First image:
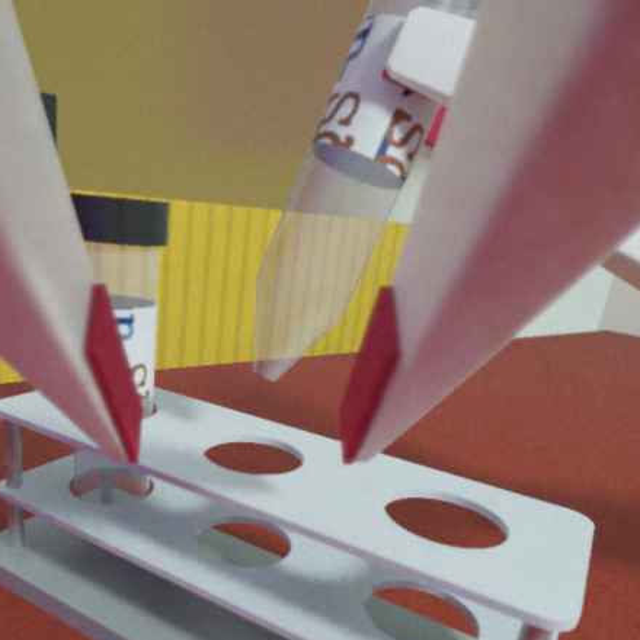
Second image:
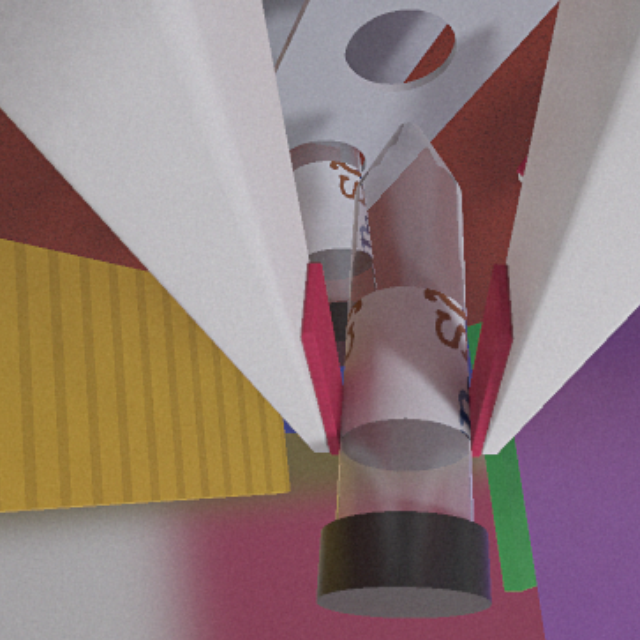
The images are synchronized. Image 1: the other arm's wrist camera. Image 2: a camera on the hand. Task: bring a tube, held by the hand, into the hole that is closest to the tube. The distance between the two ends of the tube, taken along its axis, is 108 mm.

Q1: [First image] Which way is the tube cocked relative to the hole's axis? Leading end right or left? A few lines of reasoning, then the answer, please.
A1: Leading end at (264, 376)
50 mm back along its center line: (349, 182)
If it were straight, that would be at (288, 161)
The difference has a component of 64.7 px right
At about 4.37 px/mm, that's 64.7 / 4.37 = 14.8 mm
Its rear end leans asin(14.8 / 50) = 17° that way, so its leading end points left
Answer: Left

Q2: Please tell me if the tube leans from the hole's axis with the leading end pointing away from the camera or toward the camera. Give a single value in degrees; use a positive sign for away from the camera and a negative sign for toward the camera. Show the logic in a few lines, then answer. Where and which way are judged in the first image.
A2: If it were straight, the tube would be seen about 75° from end-on
It's seen about 83° from end-on
Its rear end leans 83 - 75 = 8° away from the camera, so its leading end points toward the camera
Answer: -8

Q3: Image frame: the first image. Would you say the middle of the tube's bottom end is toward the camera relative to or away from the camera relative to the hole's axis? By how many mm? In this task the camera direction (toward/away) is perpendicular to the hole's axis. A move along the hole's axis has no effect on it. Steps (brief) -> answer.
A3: The first image: leading end at (264, 376), hole at (253, 453)
The second image: leading end at (408, 133), hole at (400, 54)
Let g be the gap along the axis, d the offset away from the first image's camera, and s the offset to the right in the first image
s ≈ 0.6 mm
In the first image it looks 19.6 mm out along the axis: 0.92 g + 0.38 d = 19.6
In the second image it looks -0.7 mm across the axis (right is positive): -0.99 d + 0.1 s = -0.7
Solving: g = 21.0 mm, d = 0.8 mm
Answer: Away, 0.8 mm

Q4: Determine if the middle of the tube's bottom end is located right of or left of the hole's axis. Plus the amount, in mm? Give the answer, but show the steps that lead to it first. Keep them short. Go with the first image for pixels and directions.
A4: Leading end at (264, 376), hole at (253, 453)
Gap along the axis ≈ 20.9 mm
Pushed straight in, it lands at (255, 452)
Its miss has a component of 2.2 px right
Scale that way ≈ 3.76 px/mm
Offset = 2.2 / 3.76 = 0.6 mm
Answer: Right, 0.6 mm
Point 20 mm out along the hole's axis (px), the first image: (261, 380)
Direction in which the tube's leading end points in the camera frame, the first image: [-0.39, 0.89, 0.22]
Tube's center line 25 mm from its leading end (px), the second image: (408, 214)
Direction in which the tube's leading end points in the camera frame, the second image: [0.02, -0.90, 0.43]
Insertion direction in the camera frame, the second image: [-0.13, -0.98, 0.14]
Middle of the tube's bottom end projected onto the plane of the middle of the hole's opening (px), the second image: (397, 52)
